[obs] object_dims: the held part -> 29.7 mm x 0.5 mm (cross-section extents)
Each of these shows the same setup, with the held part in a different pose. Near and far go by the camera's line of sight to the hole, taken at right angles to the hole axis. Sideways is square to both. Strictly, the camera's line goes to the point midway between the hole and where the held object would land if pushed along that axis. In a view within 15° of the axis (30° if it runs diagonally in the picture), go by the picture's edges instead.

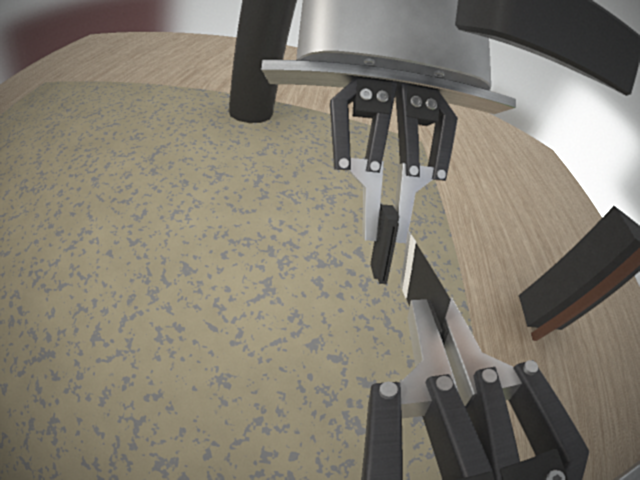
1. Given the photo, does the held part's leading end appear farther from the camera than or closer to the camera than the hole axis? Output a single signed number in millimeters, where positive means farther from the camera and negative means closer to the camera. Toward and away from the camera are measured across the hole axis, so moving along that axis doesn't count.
-0.8

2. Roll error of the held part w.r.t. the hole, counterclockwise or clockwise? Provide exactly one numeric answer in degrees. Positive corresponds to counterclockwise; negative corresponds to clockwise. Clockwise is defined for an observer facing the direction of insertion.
6

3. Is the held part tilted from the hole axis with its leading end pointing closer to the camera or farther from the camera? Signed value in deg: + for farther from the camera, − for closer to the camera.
-6

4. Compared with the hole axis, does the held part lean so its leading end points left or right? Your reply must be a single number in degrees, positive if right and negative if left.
-2
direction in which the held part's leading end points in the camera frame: [-0.06, -0.50, 0.87]

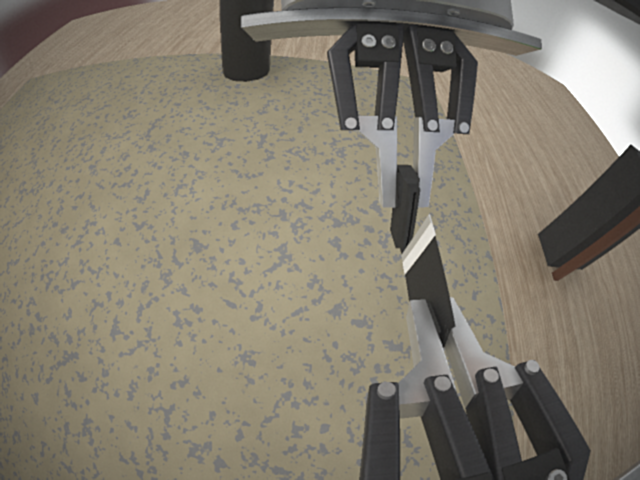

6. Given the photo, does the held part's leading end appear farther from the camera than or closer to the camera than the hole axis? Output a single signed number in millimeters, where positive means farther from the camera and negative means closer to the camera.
3.0

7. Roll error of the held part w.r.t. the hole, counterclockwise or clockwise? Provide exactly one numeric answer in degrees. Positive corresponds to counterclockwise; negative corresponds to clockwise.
-11

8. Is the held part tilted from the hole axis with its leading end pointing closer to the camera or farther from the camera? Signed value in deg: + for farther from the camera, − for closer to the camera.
-17

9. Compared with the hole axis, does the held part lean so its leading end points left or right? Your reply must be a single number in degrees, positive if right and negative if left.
8
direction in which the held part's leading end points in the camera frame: [0.00, -0.82, 0.57]

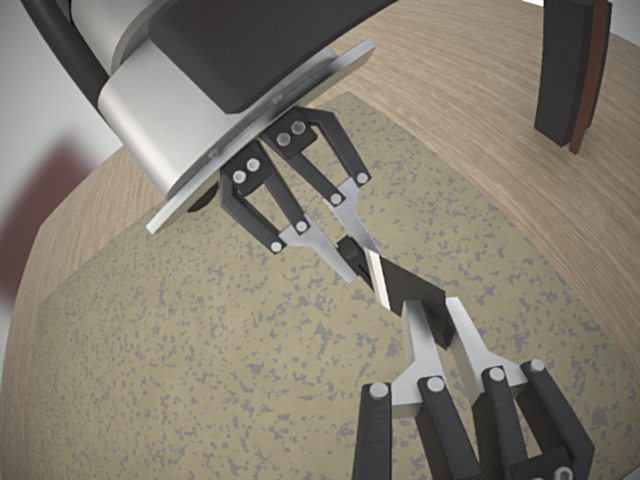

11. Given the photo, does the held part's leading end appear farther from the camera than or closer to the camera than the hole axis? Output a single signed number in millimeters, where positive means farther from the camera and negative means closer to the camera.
-7.9

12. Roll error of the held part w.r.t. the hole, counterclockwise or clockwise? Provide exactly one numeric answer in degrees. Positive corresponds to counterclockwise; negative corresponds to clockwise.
-21

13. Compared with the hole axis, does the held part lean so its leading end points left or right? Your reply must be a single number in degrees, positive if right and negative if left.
-17
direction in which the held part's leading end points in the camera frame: [-0.45, -0.29, 0.85]

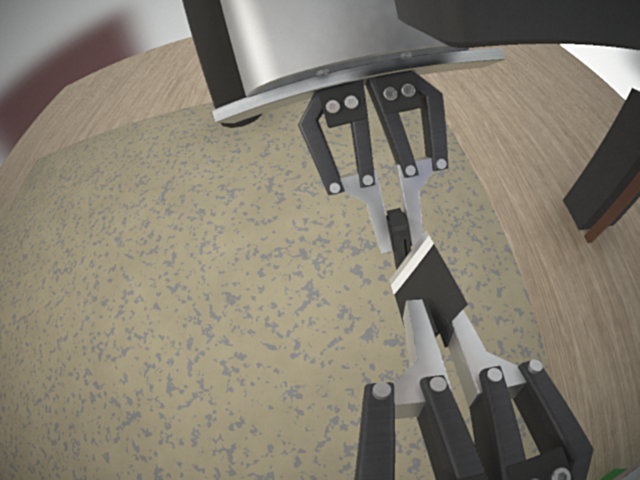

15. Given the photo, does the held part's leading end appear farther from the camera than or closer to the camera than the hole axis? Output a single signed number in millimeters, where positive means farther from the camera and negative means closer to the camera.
-6.6

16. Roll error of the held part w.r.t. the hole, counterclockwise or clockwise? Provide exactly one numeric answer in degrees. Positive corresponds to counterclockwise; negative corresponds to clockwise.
-41

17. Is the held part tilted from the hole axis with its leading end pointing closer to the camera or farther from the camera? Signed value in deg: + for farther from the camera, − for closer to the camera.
1

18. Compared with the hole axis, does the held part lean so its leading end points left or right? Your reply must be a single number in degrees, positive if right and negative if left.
-1
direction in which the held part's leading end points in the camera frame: [-0.02, -0.54, 0.84]

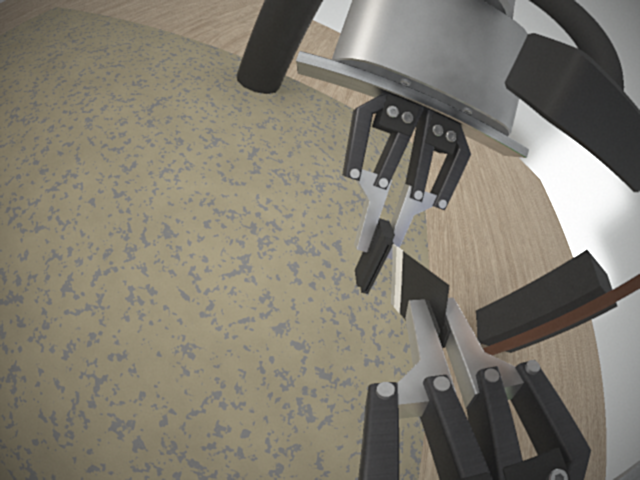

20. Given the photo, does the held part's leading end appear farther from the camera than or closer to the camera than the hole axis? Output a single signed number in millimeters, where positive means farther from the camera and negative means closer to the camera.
-5.1

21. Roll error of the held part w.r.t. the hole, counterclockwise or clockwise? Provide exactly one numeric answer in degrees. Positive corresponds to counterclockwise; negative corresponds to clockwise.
19

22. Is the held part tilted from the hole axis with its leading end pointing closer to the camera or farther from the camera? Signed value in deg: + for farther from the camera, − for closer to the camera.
9

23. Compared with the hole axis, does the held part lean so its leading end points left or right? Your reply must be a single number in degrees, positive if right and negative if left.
-16
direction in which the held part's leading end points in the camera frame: [-0.18, -0.28, 0.94]

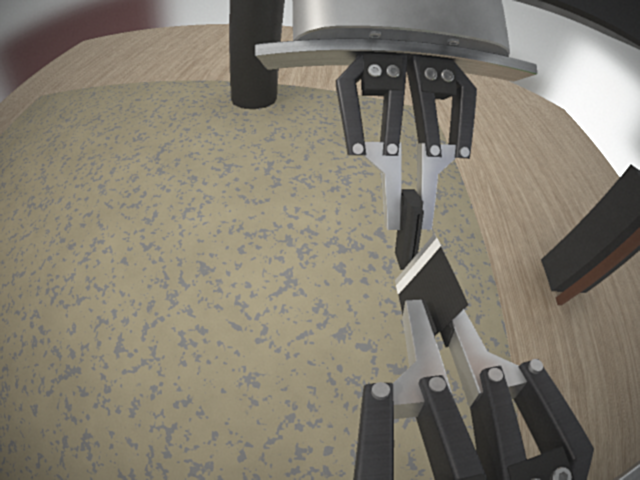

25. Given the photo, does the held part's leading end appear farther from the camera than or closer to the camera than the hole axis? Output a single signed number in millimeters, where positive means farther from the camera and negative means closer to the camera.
5.5

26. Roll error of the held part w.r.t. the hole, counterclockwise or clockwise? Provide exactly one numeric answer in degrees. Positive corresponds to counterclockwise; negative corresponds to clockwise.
-31

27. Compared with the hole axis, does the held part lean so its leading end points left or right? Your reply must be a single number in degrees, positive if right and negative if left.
2
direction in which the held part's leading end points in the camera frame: [0.06, -0.52, 0.85]

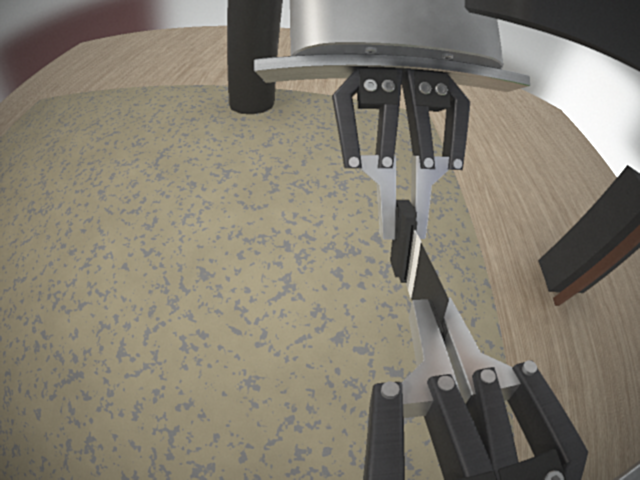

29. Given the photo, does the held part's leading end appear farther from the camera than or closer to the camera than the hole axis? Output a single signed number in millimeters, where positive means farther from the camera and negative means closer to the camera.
0.0

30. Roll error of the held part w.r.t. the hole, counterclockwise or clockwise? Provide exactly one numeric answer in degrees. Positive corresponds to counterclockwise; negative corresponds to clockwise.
0

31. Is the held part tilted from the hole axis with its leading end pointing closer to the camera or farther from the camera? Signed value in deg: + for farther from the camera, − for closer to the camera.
0

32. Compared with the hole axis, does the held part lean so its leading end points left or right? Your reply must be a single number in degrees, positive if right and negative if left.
0
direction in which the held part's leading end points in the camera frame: [0.02, -0.50, 0.86]

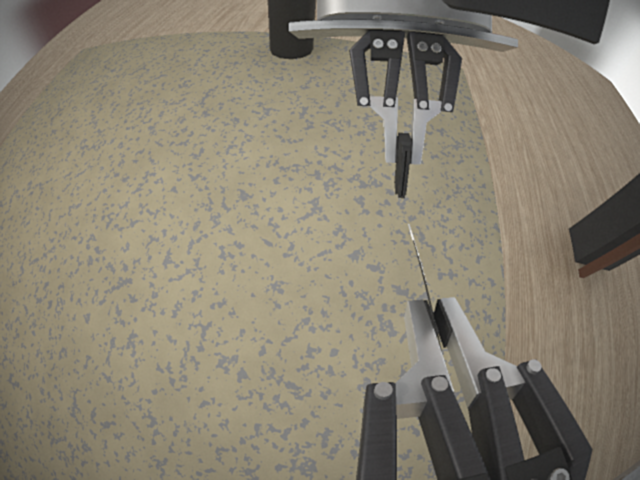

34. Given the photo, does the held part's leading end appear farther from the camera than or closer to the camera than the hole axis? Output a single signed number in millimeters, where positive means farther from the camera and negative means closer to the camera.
5.6

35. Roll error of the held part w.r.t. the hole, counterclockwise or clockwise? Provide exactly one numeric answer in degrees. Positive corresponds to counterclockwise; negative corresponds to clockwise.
22

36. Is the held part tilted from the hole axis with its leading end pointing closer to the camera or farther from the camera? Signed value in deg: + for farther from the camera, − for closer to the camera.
-2

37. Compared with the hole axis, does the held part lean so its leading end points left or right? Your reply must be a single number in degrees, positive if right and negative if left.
-6
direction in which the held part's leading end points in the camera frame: [0.05, -0.66, 0.75]
